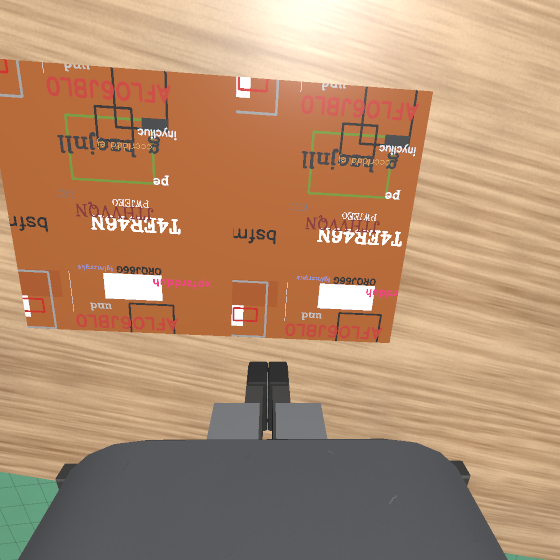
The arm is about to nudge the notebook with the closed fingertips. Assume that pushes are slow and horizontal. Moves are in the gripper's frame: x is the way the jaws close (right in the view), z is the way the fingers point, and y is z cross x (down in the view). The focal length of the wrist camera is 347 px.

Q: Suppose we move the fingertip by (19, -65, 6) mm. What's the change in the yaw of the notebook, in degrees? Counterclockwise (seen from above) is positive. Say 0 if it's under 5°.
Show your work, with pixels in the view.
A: The push goes from (267, 384) to (318, 241).
In the view, it goes mostly up.
The center of mass is at (215, 217).
The push's line passes right of the center of mass.
Pushing up, right of the center of mass, turns it counterclockwise.
Answer: 29
